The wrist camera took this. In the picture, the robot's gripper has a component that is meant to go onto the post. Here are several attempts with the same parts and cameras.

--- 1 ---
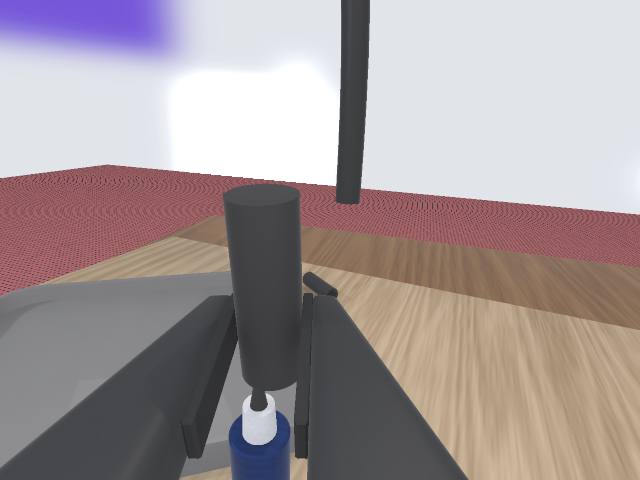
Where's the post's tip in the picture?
x=258, y=386
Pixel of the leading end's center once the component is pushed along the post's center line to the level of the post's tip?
x=273, y=408
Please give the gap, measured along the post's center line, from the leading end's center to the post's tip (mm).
10.6

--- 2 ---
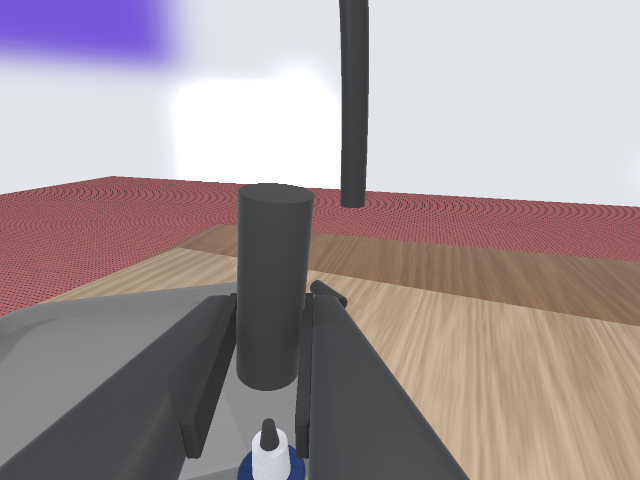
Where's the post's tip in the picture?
x=268, y=423
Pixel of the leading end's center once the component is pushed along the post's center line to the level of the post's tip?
x=270, y=411
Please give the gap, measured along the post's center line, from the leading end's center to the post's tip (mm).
11.1

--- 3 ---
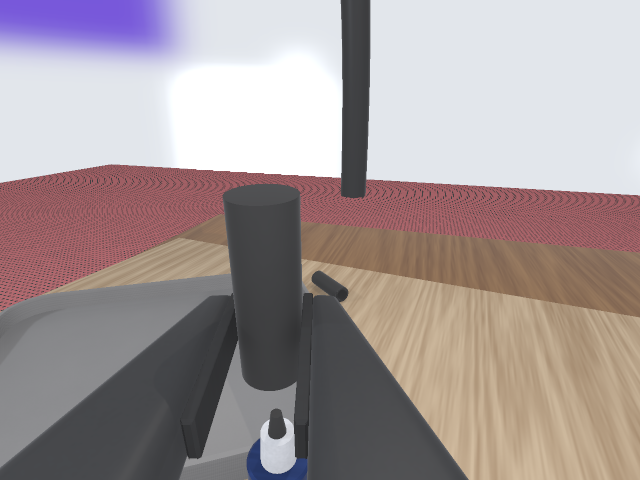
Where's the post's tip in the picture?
x=276, y=413
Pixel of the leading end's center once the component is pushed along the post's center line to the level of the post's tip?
x=276, y=413
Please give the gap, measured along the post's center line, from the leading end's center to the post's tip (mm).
12.2

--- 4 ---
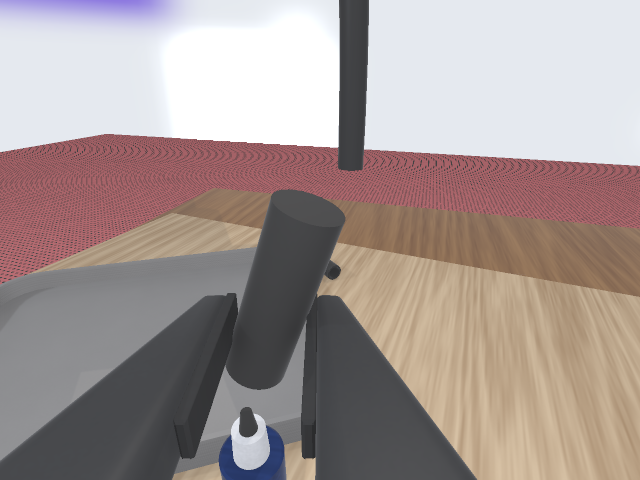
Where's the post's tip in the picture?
x=246, y=411
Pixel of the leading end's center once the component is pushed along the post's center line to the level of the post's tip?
x=259, y=400
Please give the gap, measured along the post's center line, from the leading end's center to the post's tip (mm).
10.5

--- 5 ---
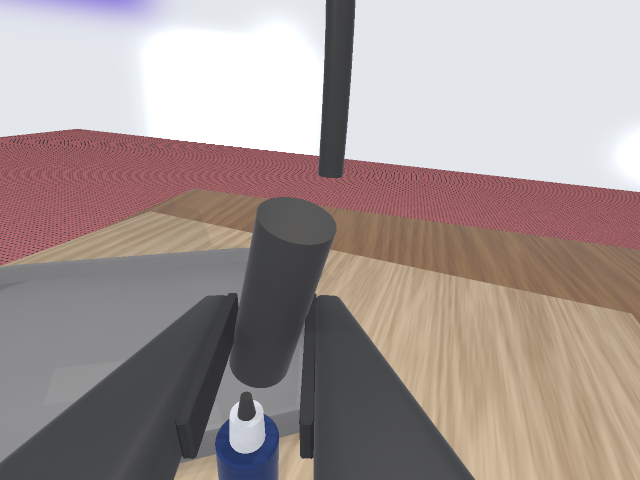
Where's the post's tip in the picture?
x=246, y=396
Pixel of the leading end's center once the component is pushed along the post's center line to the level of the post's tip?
x=260, y=394
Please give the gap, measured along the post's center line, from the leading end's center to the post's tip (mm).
9.6
